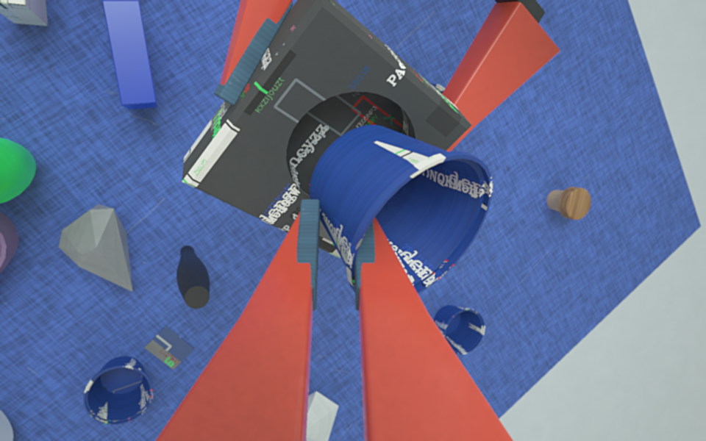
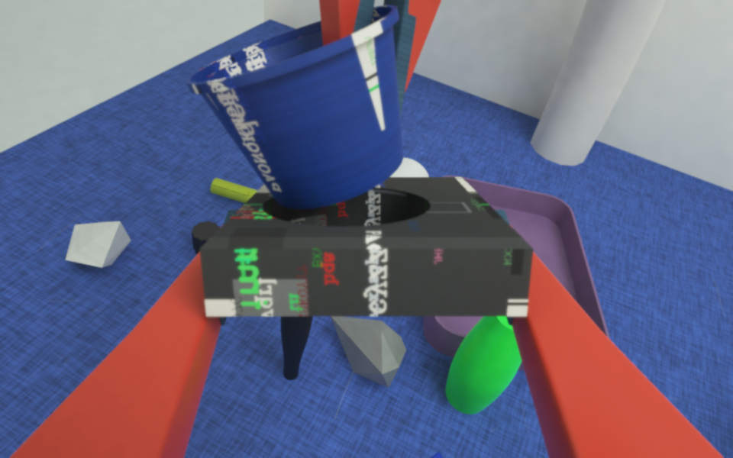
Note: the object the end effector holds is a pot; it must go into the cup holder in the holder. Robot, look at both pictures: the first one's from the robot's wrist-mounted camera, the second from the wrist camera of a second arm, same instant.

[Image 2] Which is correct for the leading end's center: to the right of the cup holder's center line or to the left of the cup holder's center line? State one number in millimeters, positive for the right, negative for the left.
-2.0
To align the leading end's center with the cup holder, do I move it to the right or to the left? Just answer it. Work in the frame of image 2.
Right
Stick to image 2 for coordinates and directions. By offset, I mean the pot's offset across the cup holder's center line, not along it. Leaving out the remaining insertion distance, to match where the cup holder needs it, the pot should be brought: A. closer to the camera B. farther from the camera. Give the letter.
A
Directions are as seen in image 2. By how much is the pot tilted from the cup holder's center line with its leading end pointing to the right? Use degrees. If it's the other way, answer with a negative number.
+18
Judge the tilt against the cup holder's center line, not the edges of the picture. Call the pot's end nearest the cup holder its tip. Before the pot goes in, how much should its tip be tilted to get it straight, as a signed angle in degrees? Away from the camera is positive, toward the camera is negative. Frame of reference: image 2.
-13°
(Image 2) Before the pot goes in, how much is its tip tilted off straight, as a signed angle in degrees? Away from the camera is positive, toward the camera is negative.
+13°
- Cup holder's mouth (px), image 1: [352, 154]
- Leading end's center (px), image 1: [357, 175]
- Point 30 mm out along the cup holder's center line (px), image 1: [376, 212]
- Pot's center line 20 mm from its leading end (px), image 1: [397, 210]
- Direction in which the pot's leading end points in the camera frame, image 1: [-0.56, -0.55, 0.62]
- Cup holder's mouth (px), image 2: [346, 203]
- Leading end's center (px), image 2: [338, 173]
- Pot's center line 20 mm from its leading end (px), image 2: [310, 96]
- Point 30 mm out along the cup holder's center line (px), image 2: [345, 77]
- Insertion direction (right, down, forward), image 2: [0.00, 0.96, 0.28]
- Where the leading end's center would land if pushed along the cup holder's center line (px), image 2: [338, 200]
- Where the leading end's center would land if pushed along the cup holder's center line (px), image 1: [352, 163]
